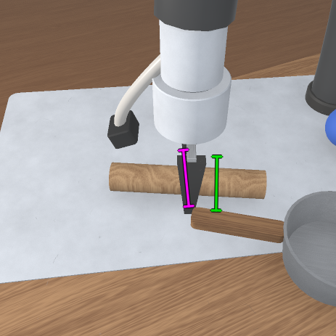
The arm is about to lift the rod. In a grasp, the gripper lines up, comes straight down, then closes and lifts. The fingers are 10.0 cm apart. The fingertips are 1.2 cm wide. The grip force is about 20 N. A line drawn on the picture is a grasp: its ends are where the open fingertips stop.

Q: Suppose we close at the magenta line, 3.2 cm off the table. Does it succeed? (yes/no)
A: no
